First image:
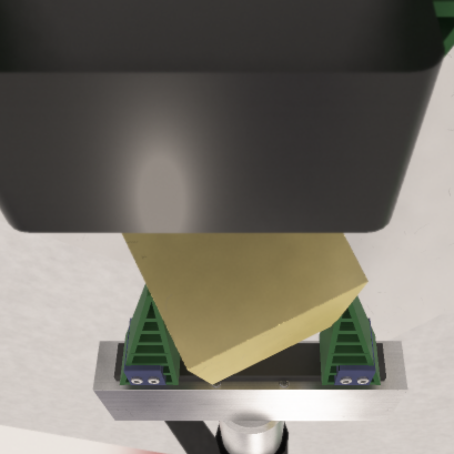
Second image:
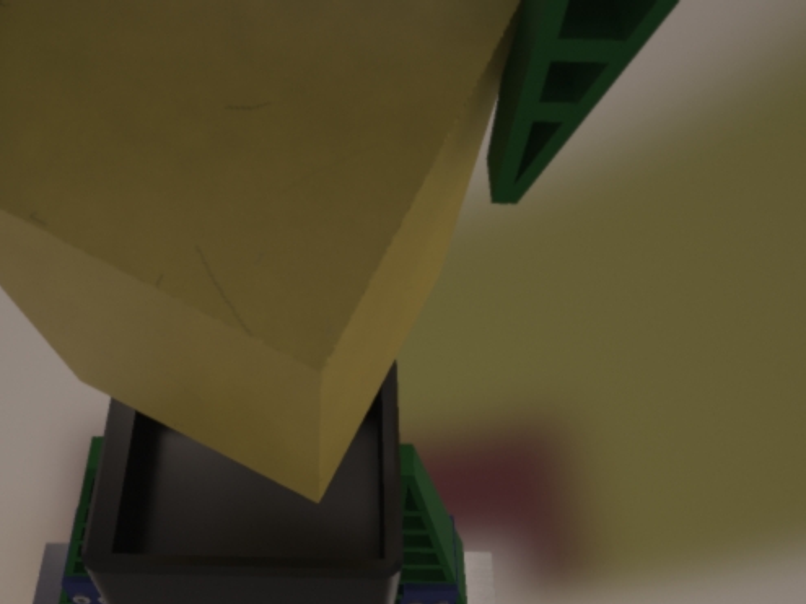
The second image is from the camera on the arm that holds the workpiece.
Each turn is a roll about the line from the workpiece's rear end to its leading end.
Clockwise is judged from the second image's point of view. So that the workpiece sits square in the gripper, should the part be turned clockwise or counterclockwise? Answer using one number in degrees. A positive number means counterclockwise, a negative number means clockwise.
26
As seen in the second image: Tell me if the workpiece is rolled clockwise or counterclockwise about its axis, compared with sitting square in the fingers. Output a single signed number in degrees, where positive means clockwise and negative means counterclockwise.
26
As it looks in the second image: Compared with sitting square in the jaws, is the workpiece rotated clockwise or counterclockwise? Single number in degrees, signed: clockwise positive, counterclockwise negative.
26
